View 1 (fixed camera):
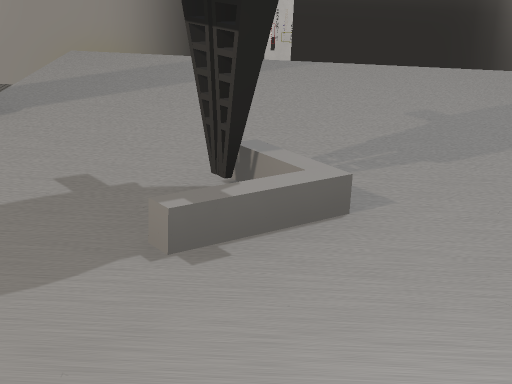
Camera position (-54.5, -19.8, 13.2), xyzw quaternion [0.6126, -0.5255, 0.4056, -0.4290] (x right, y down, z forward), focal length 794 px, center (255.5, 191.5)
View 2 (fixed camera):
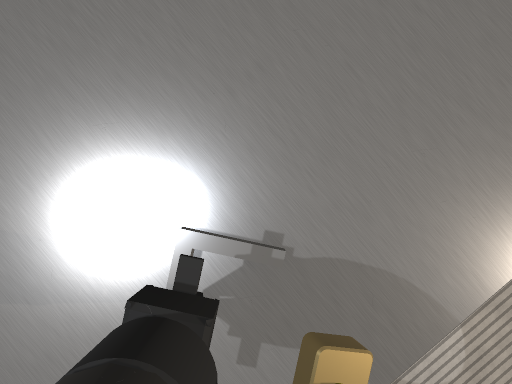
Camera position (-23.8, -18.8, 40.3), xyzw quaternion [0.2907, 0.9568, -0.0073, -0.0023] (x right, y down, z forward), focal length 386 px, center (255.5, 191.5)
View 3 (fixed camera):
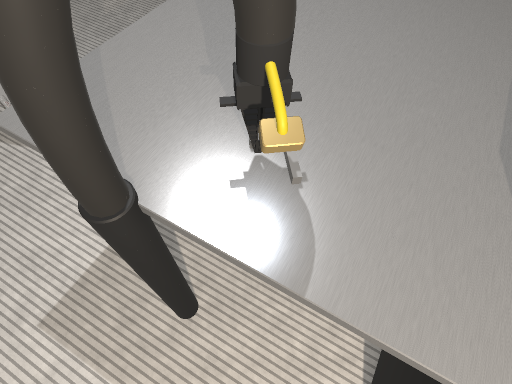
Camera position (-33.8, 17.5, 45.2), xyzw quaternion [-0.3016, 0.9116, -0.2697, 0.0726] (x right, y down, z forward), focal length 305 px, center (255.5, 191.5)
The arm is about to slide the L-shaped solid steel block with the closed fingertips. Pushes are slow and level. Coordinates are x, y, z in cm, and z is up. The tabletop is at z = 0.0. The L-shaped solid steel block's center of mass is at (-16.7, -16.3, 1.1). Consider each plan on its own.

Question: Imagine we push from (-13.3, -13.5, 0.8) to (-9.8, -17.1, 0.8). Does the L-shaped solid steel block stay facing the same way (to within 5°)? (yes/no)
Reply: no

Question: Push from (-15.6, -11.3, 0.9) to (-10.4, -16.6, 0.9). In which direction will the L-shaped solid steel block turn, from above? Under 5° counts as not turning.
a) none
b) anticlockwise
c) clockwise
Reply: c

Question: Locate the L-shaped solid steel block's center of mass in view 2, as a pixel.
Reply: (212, 257)

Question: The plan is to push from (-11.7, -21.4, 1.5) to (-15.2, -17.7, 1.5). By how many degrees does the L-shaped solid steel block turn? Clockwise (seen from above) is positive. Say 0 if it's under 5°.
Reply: 0

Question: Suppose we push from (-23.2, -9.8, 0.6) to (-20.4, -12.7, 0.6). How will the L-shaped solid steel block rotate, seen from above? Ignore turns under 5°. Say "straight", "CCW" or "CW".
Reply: straight
